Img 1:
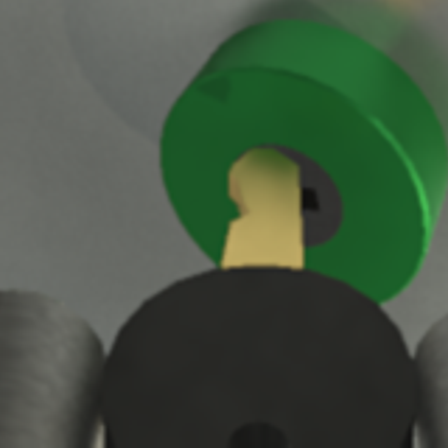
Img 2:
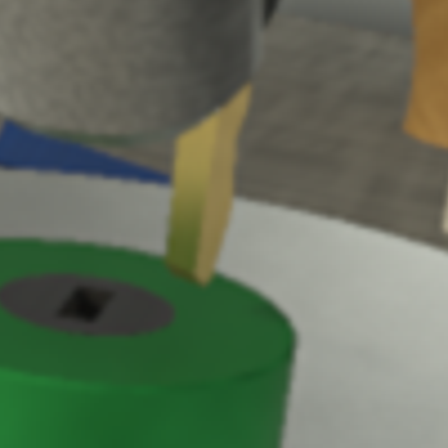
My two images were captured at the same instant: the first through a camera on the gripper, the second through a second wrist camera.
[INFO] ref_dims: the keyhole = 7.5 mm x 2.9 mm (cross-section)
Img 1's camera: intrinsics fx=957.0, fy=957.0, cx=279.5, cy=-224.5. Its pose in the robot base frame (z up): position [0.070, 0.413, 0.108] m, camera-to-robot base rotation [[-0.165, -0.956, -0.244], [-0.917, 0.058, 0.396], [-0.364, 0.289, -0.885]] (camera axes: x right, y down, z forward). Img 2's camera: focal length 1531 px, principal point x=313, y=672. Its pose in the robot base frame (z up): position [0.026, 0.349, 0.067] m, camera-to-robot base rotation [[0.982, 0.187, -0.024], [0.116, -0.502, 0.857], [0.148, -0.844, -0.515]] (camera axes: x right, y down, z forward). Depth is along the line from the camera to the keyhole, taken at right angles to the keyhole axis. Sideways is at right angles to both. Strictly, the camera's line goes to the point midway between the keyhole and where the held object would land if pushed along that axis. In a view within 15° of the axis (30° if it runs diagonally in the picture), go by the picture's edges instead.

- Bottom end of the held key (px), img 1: x=262, y=158
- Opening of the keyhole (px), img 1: x=286, y=196
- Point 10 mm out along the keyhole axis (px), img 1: x=249, y=265
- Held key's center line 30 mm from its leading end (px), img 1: x=259, y=396
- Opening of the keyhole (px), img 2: x=86, y=304
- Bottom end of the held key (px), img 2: x=194, y=272
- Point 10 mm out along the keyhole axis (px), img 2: x=96, y=163
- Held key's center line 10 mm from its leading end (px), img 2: x=210, y=153
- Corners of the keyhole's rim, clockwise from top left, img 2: x=78, y=285, x=117, y=292, x=94, y=323, x=53, y=316
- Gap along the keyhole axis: 4 mm
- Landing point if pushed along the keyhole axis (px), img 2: x=188, y=324
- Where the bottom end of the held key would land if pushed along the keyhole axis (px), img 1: x=276, y=135

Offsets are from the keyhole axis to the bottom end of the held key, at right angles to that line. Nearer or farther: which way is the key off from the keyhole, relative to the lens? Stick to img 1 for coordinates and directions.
Nearer

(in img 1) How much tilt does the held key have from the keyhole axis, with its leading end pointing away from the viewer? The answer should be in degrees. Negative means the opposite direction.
+17

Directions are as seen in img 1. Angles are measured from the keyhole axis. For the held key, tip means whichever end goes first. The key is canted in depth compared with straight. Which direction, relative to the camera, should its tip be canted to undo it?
Toward the camera

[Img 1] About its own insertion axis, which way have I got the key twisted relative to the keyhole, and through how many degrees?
Clockwise, through 10 degrees.

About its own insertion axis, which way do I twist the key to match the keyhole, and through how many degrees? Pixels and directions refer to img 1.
Counterclockwise, through 10 degrees.

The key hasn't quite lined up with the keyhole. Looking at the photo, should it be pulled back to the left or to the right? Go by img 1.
It should be pulled back to the right.

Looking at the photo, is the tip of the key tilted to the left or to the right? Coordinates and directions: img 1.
To the left.

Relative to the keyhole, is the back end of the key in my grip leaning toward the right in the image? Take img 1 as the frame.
Yes
